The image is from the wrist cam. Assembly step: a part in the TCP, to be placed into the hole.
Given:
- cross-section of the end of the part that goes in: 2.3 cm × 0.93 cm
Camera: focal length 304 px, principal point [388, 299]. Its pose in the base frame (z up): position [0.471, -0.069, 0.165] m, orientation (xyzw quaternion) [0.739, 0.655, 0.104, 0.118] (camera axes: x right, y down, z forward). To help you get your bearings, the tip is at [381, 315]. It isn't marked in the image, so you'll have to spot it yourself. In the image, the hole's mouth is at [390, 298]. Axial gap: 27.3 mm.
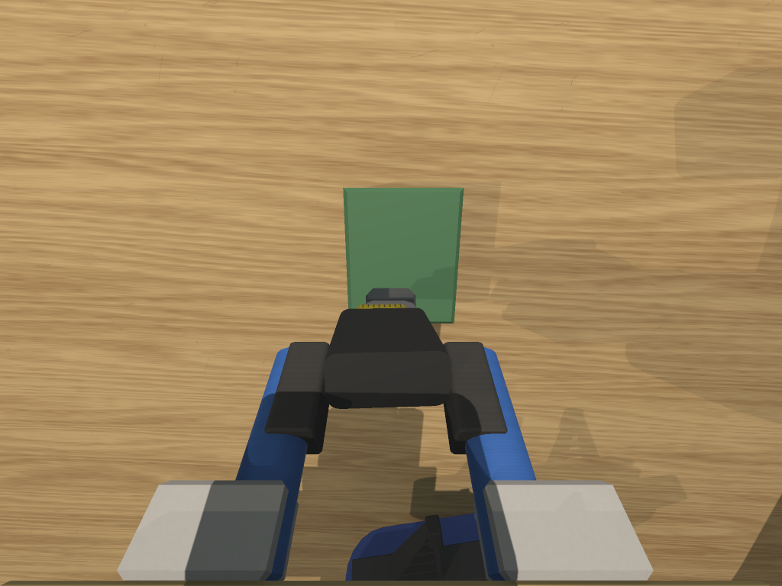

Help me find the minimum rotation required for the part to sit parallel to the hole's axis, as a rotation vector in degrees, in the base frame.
[3, 3, 0]
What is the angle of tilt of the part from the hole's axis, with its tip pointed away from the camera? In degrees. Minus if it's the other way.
4
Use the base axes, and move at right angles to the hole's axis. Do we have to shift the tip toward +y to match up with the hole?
yes
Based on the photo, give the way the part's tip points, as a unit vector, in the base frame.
[0.06, -0.06, -1.00]
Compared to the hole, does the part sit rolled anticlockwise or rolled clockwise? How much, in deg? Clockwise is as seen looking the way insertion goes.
0 deg
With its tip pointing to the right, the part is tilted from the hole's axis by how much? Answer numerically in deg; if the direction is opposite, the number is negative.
-3
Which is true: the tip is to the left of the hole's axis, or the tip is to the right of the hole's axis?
left
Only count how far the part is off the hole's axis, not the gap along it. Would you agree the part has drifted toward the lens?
Yes
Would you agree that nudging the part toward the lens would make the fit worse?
Yes
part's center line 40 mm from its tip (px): [386, 364]
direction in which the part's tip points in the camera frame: [-0.05, -0.25, 0.97]
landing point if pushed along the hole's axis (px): [382, 294]
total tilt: 5 deg
